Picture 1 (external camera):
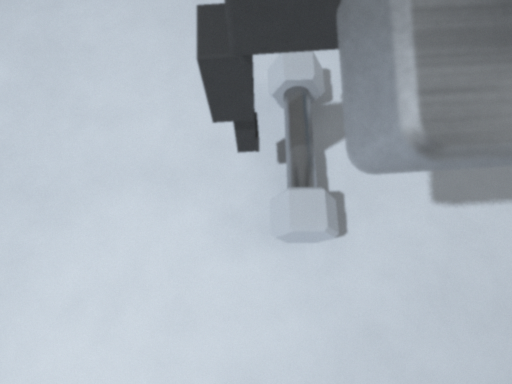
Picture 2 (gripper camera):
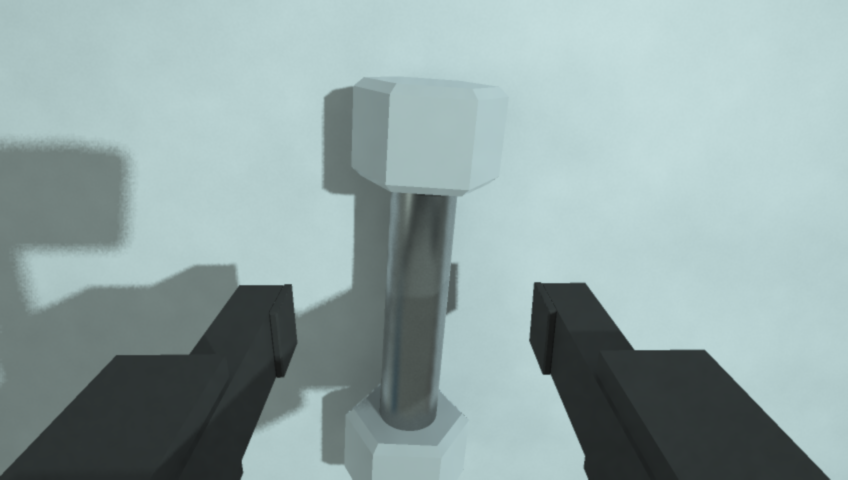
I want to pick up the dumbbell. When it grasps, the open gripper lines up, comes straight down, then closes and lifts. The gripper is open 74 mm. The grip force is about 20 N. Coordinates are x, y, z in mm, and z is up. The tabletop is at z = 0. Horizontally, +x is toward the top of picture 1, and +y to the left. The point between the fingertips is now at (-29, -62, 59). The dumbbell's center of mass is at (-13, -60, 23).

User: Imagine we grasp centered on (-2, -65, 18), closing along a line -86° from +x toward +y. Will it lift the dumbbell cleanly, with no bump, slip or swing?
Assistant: Yes.
